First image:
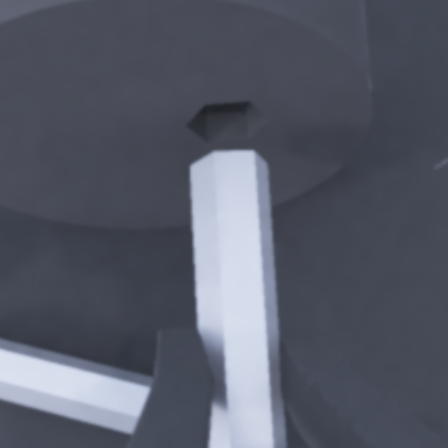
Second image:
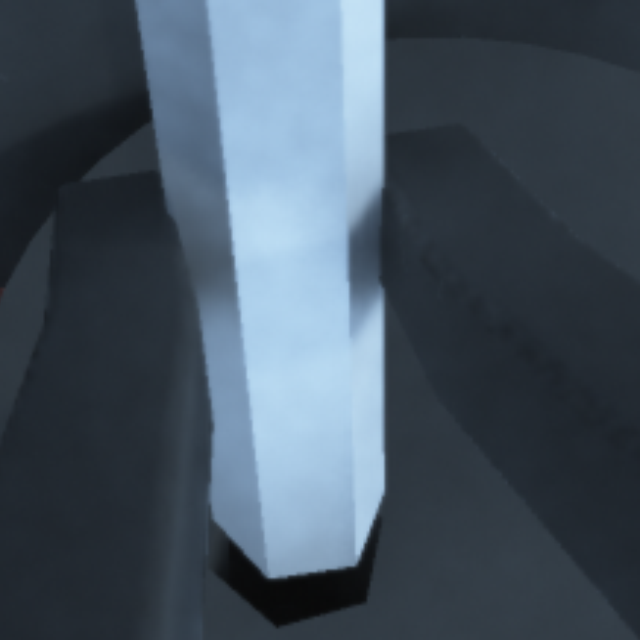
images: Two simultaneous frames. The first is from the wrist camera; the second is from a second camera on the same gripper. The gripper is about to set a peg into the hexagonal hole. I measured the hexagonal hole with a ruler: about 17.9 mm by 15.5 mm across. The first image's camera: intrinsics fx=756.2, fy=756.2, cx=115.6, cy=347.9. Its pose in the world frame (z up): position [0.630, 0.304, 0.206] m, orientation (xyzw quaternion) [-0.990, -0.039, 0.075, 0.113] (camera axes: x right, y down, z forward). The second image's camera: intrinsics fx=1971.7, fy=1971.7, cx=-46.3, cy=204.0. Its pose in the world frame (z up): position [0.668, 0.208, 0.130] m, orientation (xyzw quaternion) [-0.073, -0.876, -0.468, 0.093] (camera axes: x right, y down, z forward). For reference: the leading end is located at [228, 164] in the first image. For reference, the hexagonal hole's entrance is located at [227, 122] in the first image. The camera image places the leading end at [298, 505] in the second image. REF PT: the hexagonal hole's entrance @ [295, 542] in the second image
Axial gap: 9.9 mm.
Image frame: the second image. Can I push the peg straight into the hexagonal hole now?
Not yet. Swing the peg's tail end 3° right and 4° toward the camera, pivoting on its leading end. Turn it 8° counterclockwise, as seen from its tail end. Then slide it straight in.
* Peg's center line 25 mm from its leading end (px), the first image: [235, 281]
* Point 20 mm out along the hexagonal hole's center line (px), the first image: [230, 210]
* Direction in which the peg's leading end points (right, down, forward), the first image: [-0.03, -0.99, 0.15]
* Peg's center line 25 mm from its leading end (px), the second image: [287, 364]
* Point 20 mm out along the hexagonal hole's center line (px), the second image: [298, 456]
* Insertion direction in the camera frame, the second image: [0.13, 0.53, 0.84]
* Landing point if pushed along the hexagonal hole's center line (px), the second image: [296, 546]
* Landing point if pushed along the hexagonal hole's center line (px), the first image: [227, 121]

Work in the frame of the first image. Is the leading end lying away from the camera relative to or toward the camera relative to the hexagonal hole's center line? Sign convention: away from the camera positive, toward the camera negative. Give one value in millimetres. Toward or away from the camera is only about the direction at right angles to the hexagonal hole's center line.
-0.4
